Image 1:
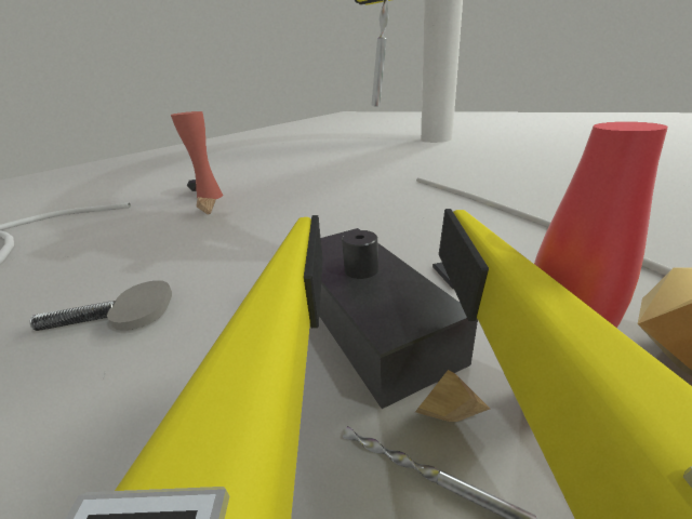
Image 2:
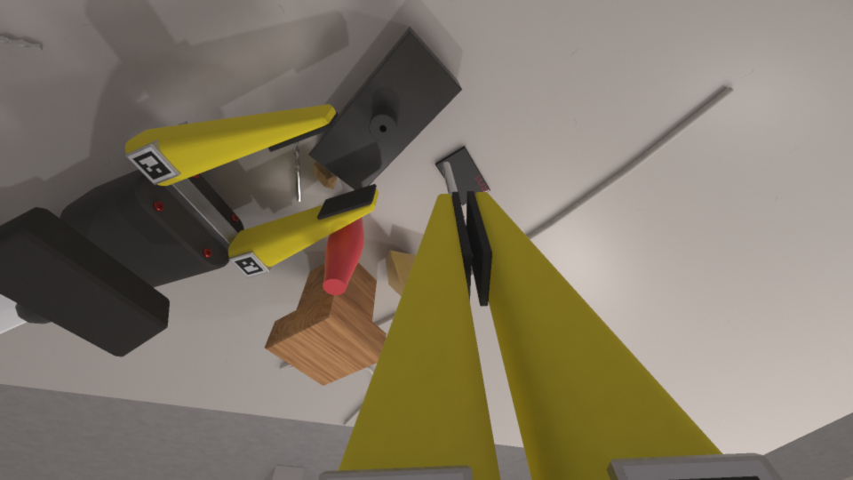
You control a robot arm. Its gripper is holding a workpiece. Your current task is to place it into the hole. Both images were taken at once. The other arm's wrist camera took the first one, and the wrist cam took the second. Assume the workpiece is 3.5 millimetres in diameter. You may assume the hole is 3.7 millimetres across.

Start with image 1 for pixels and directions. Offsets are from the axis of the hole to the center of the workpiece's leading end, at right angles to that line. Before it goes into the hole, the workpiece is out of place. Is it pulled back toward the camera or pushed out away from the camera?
Pushed out

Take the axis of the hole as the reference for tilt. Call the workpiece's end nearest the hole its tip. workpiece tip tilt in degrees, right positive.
-8

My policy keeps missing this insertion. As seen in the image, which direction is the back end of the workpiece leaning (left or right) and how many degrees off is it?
Right, 8 degrees

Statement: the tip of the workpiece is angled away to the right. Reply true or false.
false

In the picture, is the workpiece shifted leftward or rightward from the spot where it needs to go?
It's shifted rightward.

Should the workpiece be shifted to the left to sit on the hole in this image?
Yes

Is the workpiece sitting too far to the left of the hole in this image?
No
